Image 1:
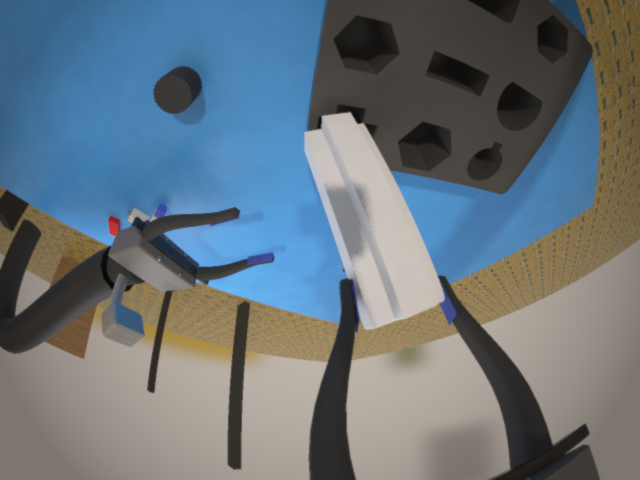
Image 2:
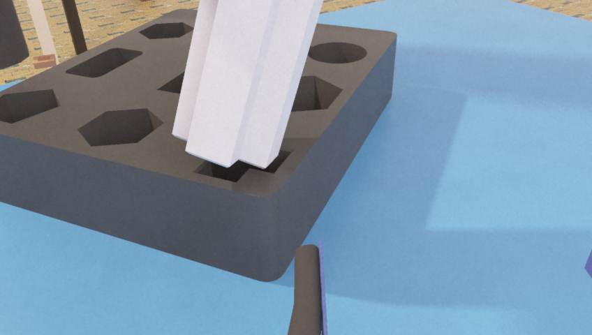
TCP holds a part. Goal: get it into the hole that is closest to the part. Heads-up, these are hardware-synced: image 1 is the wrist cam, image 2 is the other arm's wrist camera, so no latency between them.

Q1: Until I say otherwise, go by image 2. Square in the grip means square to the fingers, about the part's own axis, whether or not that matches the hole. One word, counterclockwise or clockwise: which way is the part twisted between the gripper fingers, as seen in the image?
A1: clockwise

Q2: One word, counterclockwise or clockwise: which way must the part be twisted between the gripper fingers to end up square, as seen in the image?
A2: counterclockwise

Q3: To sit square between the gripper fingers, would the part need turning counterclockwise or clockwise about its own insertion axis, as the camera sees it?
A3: Counterclockwise

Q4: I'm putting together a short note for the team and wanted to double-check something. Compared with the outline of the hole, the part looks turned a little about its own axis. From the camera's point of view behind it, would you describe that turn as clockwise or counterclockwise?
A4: Counterclockwise

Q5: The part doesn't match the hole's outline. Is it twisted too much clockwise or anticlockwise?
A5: anticlockwise

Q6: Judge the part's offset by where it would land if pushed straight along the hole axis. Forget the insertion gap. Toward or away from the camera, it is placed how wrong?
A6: Too much toward the camera

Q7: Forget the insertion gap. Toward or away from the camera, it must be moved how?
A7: Away from the camera

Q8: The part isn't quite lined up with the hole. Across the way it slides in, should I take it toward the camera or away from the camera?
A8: away

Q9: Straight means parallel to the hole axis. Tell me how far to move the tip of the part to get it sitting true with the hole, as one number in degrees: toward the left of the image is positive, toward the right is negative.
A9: -19°

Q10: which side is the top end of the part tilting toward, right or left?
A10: right

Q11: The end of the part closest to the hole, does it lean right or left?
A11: It leans left.

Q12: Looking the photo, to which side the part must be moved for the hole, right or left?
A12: Right

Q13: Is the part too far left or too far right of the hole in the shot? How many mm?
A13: Left, 5.6 mm

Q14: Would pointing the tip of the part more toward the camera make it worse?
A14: Yes
